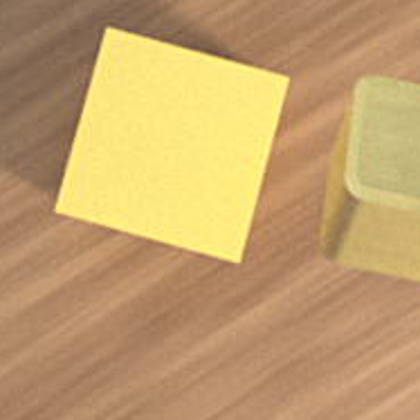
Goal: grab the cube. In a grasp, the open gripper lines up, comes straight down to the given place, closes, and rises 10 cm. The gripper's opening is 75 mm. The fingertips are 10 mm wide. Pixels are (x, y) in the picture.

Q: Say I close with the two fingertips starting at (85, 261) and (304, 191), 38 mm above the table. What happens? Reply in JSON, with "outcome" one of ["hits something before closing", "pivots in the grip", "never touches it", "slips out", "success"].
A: {"outcome": "slips out"}
